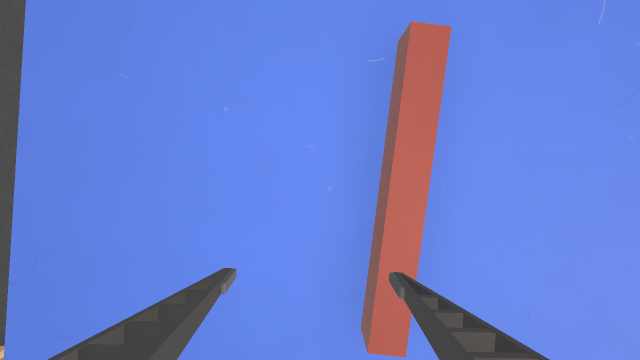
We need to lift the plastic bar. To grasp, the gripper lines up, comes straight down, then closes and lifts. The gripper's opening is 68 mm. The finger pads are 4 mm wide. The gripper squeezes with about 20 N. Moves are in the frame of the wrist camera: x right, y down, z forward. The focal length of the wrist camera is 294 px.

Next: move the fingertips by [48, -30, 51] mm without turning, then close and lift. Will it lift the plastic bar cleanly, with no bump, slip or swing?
Yes
